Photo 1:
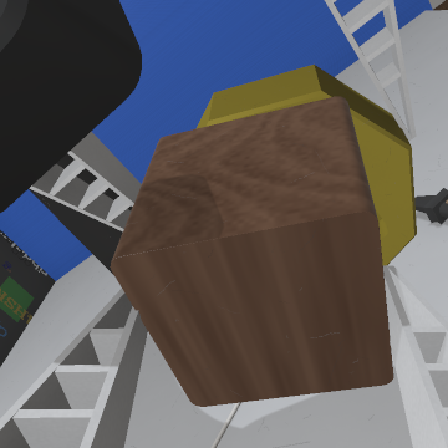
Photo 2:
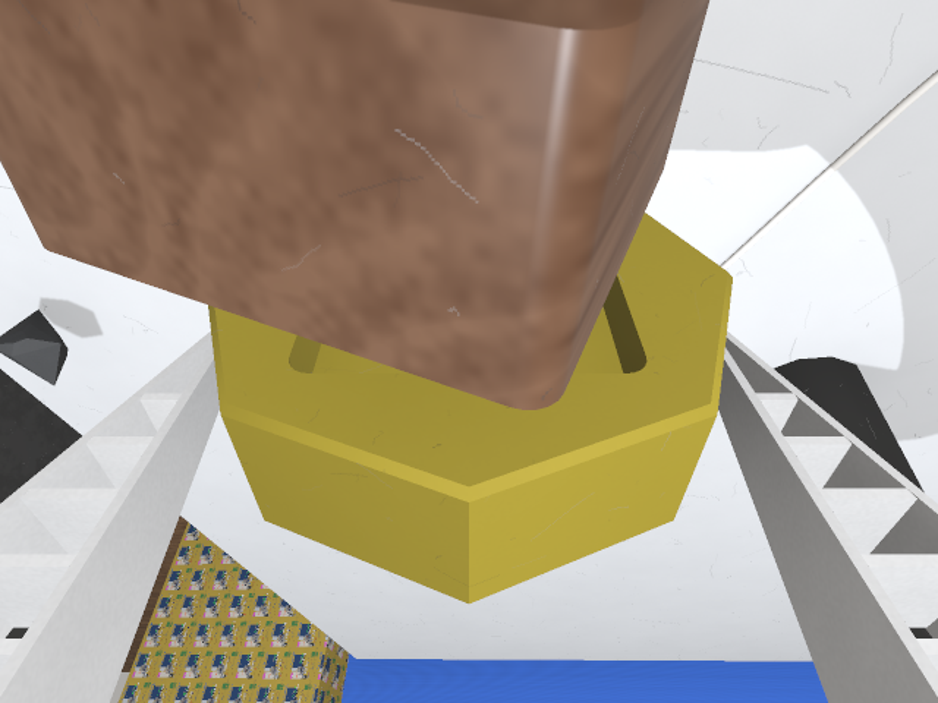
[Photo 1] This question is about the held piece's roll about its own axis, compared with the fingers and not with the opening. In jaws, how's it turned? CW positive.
-13°
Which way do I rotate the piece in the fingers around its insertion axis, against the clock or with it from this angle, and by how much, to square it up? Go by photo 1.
With the clock, 13°
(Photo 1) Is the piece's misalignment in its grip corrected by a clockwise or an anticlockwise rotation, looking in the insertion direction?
Clockwise
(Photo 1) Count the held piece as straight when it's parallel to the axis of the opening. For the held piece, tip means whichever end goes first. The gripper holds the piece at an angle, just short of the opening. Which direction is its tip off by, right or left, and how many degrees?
Right, 2 degrees
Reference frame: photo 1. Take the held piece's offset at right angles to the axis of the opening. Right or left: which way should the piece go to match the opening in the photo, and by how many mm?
Right, 7.5 mm
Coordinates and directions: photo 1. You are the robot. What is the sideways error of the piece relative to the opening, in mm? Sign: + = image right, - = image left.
-7.5 mm
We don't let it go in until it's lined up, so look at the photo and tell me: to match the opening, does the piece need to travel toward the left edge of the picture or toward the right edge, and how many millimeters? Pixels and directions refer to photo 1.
Toward the right edge, 7.5 mm
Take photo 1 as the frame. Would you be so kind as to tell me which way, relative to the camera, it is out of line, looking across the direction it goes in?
Toward the camera
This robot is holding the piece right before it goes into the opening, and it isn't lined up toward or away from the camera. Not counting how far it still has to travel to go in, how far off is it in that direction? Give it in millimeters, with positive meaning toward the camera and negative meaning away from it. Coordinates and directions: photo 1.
+25.9 mm
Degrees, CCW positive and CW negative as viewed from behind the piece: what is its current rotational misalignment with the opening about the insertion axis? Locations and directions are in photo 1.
-24°
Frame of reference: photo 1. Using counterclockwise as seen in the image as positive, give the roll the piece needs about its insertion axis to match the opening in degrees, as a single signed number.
24
